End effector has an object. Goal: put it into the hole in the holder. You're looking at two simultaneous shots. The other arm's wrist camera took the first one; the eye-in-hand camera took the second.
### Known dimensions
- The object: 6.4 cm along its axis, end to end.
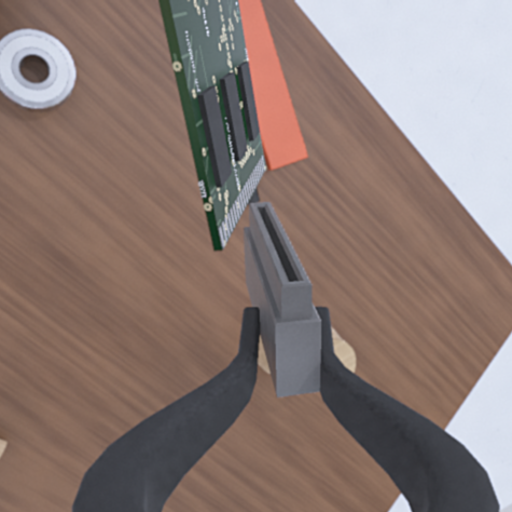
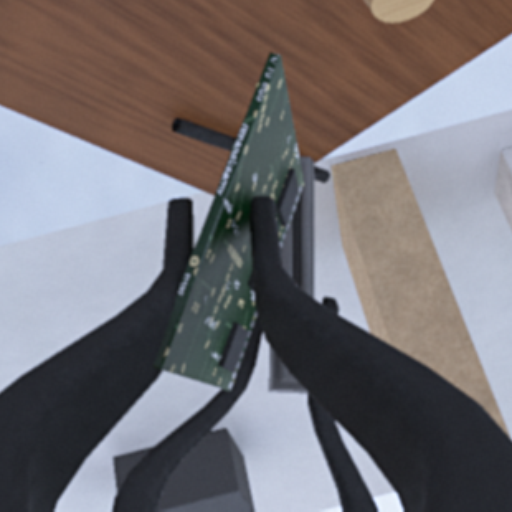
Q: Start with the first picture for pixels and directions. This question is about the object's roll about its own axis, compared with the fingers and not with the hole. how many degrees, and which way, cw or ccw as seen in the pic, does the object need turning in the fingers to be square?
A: 22° ccw

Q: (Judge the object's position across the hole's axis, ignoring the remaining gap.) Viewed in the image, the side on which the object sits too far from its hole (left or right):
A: Left

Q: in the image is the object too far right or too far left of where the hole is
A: too far left

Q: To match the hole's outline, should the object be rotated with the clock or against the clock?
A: against

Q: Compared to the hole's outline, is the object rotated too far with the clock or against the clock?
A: with

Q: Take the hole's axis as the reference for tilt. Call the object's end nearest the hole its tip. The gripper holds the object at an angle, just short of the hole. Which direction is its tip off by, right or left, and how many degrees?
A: Right, 8 degrees

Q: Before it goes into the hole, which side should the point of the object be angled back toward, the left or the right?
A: It should be angled back toward the left.

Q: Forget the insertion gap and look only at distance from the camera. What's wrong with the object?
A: Too close to the camera.
